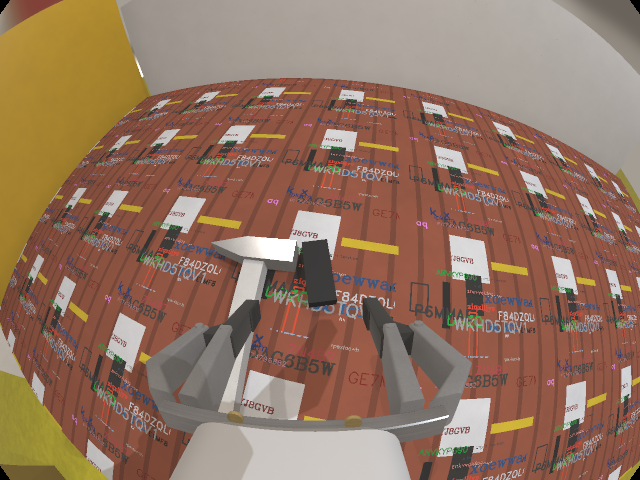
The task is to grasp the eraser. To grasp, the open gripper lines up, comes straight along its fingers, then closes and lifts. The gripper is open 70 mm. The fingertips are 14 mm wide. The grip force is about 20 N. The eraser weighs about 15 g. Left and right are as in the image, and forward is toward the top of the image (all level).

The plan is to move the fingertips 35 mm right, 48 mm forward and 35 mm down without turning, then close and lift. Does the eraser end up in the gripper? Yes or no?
No

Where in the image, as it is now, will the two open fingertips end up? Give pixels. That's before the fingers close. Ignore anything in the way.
[314, 269] and [391, 266]
